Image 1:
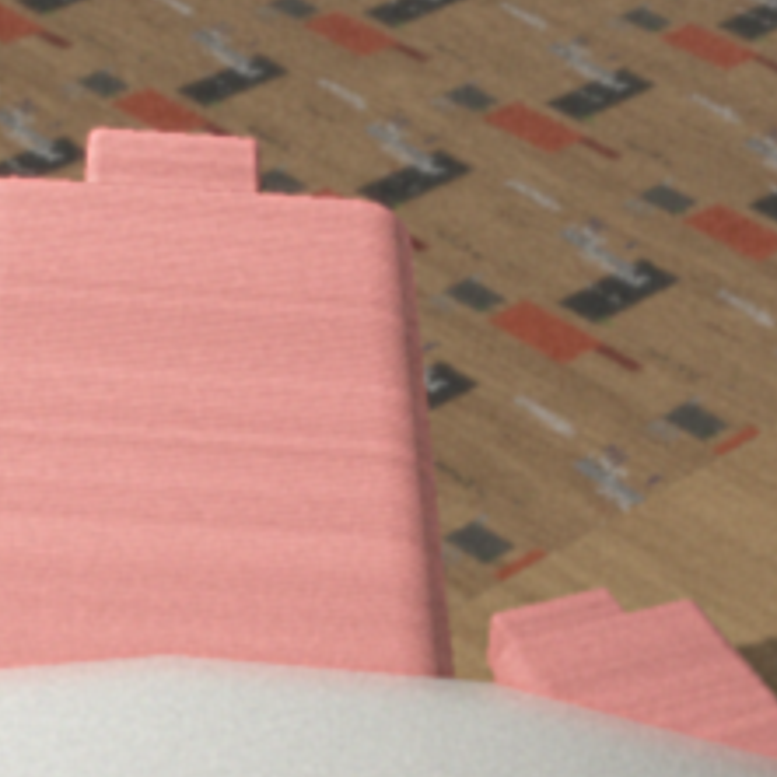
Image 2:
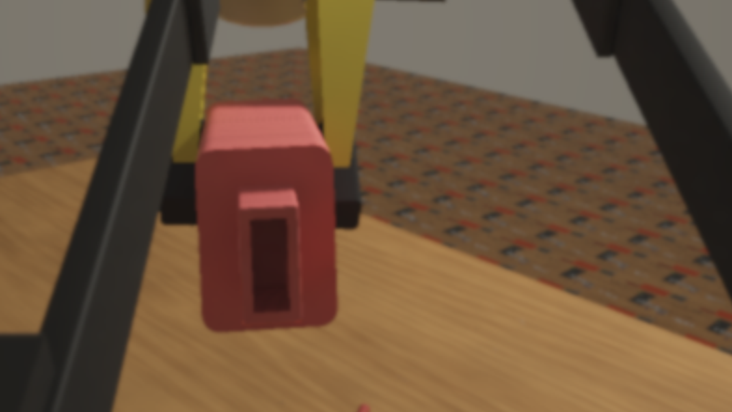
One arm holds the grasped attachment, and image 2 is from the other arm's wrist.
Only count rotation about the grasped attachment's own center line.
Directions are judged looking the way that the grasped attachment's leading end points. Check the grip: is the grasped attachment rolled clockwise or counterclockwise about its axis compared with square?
Clockwise

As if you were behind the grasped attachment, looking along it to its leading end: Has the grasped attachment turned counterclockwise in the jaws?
No

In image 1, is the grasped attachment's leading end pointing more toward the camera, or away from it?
Away
